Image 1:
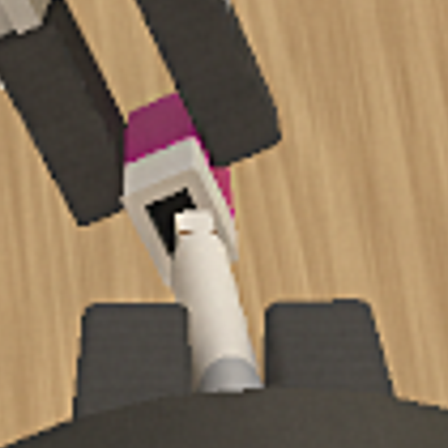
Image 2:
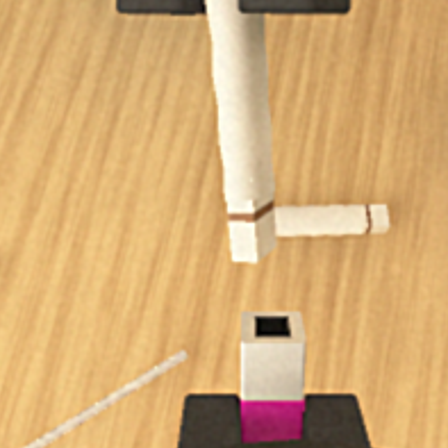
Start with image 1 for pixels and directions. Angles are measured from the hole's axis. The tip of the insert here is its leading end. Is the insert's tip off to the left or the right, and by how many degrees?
The left, 4°
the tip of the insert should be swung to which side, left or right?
right
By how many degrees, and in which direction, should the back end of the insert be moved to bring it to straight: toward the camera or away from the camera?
3°, away from the camera
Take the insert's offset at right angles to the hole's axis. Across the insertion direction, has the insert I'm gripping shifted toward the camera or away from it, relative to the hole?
It has shifted toward the camera.
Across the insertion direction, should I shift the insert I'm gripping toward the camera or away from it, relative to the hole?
I should shift it away from the camera.
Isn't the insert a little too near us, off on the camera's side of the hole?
Yes
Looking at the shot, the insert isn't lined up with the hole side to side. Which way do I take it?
Left
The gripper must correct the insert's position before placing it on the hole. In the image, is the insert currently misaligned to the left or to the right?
To the right
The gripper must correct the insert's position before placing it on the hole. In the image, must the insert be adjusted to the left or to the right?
To the left
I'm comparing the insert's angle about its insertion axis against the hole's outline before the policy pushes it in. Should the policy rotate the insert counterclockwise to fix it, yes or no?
Yes.
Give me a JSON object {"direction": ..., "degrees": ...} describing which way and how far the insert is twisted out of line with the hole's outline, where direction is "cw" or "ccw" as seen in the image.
{"direction": "cw", "degrees": 24}
